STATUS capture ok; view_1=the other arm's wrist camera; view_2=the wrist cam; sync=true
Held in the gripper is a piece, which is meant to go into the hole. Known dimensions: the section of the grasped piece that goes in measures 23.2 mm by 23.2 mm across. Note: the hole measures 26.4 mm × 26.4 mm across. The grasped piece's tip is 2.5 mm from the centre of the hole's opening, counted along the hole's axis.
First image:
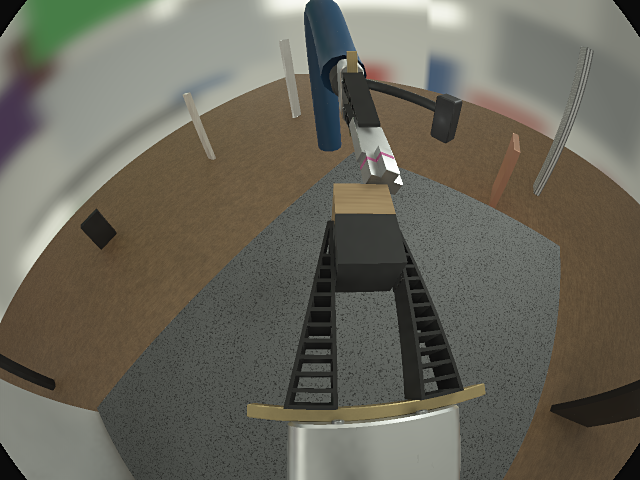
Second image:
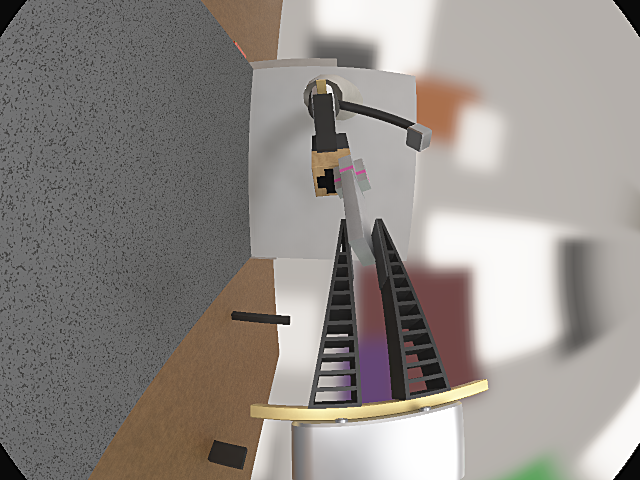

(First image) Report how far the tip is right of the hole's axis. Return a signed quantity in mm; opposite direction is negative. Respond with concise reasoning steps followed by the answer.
Tip at (383, 185), hole at (357, 202)
Gap along the axis ≈ 2.5 mm
Pushed straight in, it lands at (384, 187)
Its miss has a component of 29.3 px right
Scale that way ≈ 1.61 px/mm
Offset = 29.3 / 1.61 = 18.2 mm
Final answer: 18.2

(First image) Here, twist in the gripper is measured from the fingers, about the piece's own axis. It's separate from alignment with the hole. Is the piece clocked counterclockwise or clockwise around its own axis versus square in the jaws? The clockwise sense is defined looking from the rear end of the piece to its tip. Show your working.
Across its tip, its midline runs from (368, 179) to (398, 190)
Square in the fingers, that would run from (366, 185) to (401, 184)
So it's rolled about 24° counterclockwise
Final answer: Counterclockwise

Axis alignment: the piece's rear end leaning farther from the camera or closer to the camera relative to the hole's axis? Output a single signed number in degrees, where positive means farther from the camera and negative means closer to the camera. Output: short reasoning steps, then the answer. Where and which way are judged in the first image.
Tip at (383, 185)
50 mm back along its center line: (371, 142)
If it were straight, that would be at (370, 142)
The difference has a component of 0.1 px farther from the camera
At about 1.09 px/mm, that's 0.1 / 1.09 = 0.1 mm
Its rear end leans asin(0.1 / 50) = 0° that way
Final answer: 0

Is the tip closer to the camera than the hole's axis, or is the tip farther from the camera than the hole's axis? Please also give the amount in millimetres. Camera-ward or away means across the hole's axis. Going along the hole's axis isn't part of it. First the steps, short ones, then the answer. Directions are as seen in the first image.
The first image: tip at (383, 185), hole at (357, 202)
The second image: tip at (349, 167), hole at (333, 181)
Let g be the gap along the axis, d the offset away from the first image's camera, and s the offset to the right in the first image
s ≈ 18.2 mm
In the first image it looks 8.4 mm out along the axis: 0.72 g - 0.69 d + 0.06 s = 8.4
In the second image it looks 13.3 mm across the axis (right is positive): -0.95 d + 0.31 s = 13.3
Solving: g = 2.4 mm, d = -8.1 mm
Final answer: Closer, 8.1 mm

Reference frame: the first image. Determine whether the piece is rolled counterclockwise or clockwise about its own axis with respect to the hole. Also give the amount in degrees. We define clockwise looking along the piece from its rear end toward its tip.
Counterclockwise, 19°
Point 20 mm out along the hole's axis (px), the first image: (354, 182)
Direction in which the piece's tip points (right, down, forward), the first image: [0.00, 0.81, -0.58]
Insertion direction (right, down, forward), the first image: [0.00, 0.81, -0.58]
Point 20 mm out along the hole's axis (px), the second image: (334, 198)
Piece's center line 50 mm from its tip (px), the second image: (357, 214)
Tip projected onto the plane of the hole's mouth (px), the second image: (349, 165)
